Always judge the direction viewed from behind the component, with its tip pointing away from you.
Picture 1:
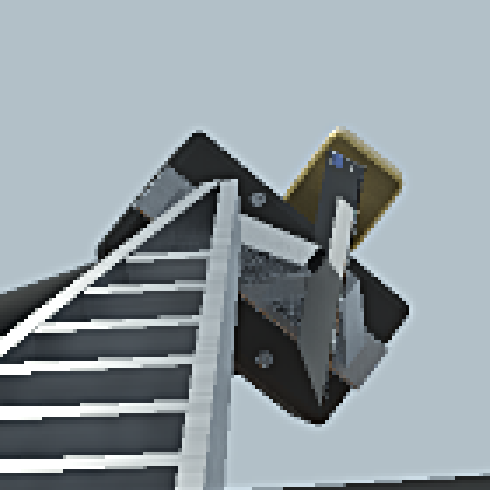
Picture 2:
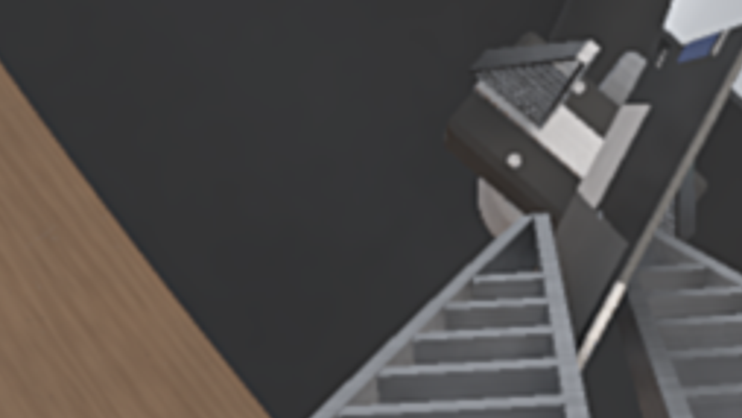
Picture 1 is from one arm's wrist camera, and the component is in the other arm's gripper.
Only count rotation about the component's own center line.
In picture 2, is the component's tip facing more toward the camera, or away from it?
Away
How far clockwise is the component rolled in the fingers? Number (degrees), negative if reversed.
31
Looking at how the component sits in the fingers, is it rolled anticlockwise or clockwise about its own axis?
Clockwise
